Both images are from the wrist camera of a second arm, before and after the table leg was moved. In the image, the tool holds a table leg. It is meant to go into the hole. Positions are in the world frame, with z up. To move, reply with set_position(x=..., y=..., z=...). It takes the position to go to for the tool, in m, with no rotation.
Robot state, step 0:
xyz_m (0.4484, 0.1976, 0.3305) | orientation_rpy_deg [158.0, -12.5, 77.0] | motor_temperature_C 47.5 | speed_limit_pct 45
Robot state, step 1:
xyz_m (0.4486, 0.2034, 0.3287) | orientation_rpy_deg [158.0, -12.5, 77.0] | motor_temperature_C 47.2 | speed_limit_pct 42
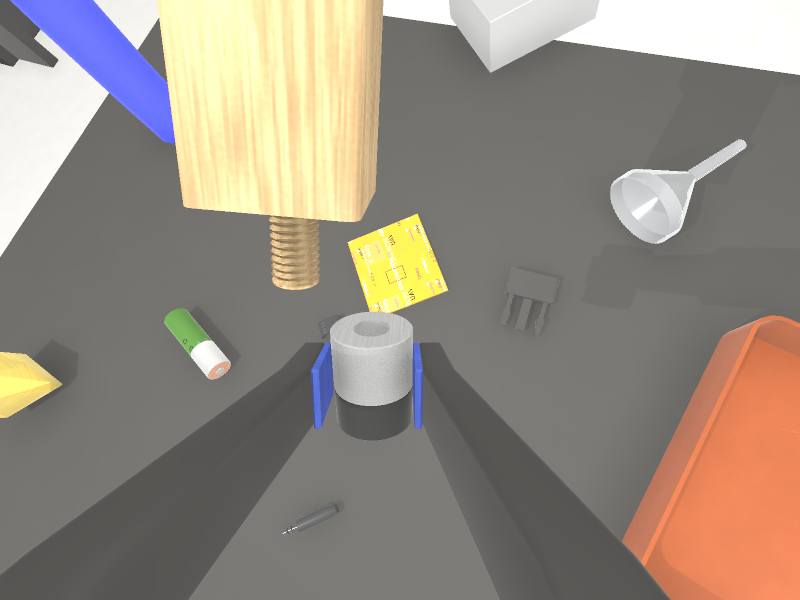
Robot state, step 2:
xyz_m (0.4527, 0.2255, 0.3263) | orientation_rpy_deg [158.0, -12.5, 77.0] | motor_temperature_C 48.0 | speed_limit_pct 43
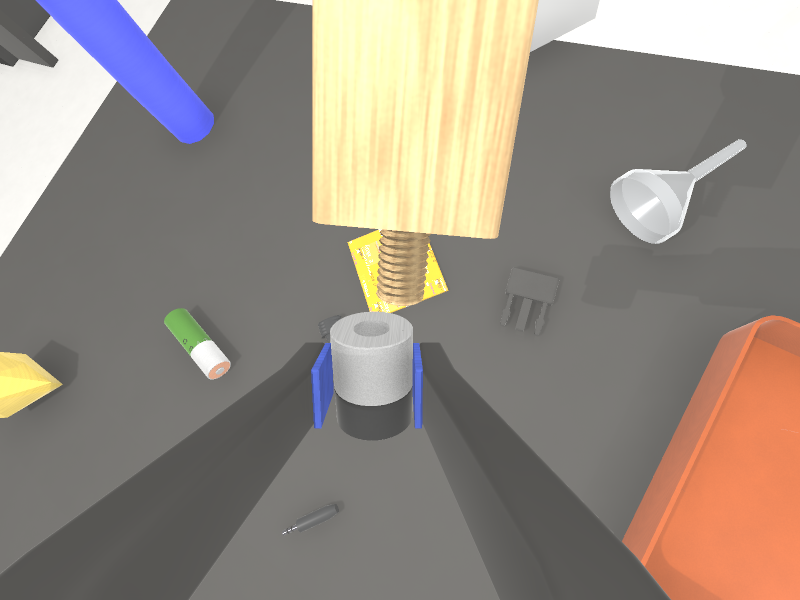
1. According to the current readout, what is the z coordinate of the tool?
0.3263
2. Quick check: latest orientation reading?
[158.0, -12.5, 77.0]
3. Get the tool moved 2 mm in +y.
set_position(x=0.4527, y=0.2275, z=0.3263)
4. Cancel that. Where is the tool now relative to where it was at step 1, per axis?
(0.0041, 0.0221, -0.0024)
